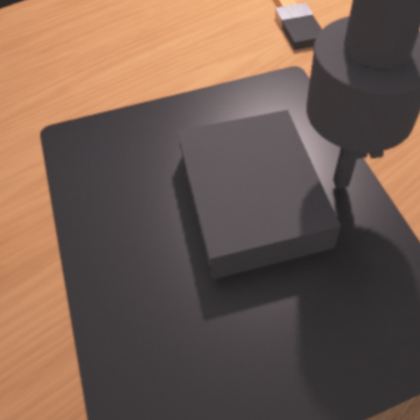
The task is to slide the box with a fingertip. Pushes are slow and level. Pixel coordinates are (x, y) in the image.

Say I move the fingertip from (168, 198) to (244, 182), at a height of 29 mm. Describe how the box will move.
It slides along with almost no turn.

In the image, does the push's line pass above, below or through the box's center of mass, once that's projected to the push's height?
Through it

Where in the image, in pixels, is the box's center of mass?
(253, 187)

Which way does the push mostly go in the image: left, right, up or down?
right
